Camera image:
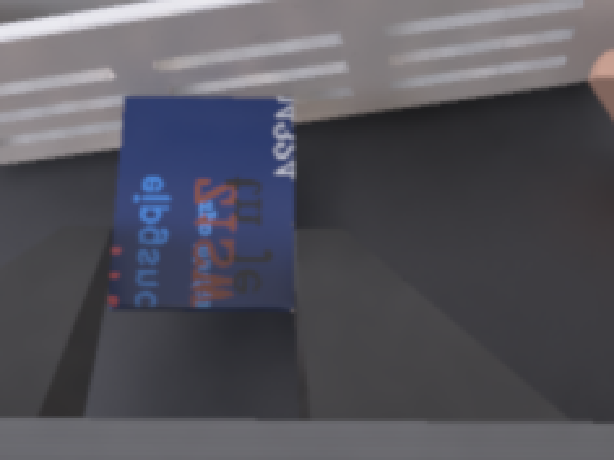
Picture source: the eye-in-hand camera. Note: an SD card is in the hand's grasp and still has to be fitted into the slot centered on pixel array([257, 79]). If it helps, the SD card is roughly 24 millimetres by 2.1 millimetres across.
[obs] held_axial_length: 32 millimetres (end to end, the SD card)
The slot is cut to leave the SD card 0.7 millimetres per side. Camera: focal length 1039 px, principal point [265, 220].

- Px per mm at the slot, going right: 7.1

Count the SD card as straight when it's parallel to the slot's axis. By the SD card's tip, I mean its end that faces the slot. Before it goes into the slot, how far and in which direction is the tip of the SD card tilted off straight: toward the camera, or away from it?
10.0° away from the camera

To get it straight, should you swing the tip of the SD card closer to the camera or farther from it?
closer
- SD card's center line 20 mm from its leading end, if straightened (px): [219, 233]
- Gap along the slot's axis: 1 mm
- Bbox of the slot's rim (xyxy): [167, 61, 347, 96]

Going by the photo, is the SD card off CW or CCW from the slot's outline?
It's off 10.0° CW.

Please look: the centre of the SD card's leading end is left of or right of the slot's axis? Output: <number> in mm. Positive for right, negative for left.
-7
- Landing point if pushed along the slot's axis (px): [208, 90]
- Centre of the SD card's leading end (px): [208, 99]
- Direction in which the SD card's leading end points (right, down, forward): [0.01, -0.90, 0.44]

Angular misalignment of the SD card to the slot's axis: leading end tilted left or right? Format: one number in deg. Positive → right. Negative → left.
+5.3

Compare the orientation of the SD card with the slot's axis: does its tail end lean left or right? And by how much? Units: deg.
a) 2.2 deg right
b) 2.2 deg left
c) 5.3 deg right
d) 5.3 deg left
d
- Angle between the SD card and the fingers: 36.2 deg
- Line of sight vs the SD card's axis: 57.5 deg
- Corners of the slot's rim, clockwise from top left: [167, 87], [345, 61], [347, 71], [173, 96]
